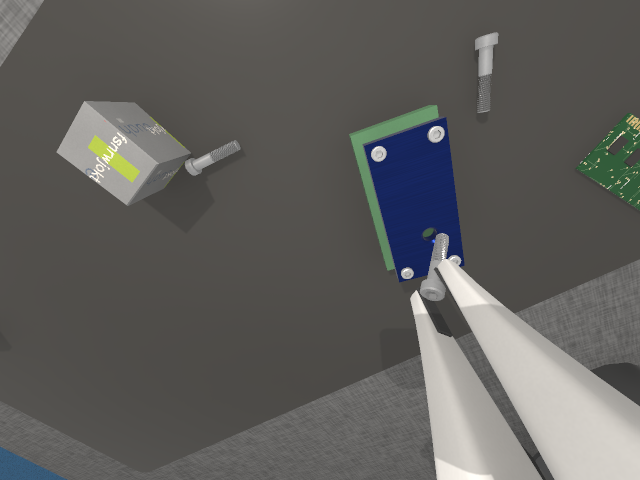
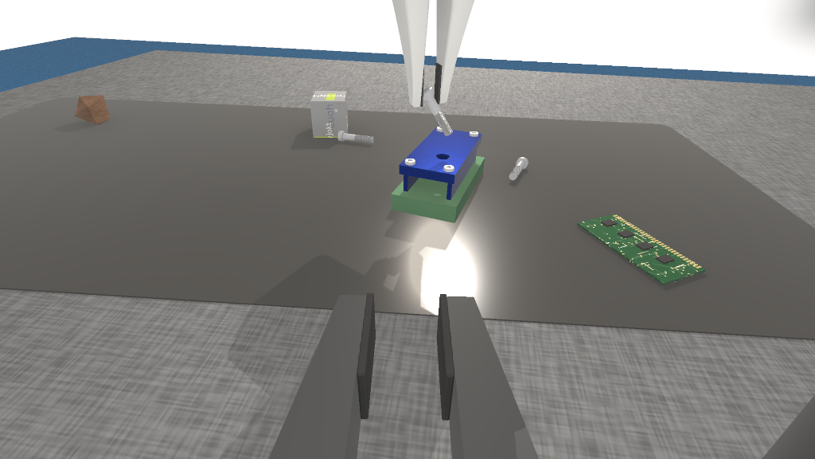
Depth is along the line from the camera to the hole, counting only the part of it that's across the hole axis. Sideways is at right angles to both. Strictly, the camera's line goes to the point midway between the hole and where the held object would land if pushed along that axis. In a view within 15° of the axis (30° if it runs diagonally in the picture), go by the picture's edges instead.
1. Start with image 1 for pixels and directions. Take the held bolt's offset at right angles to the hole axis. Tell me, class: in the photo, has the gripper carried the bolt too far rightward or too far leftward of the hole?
It has carried it too far rightward.

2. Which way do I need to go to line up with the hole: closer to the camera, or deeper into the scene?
Deeper into the scene.

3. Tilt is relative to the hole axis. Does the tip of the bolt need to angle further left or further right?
Further left
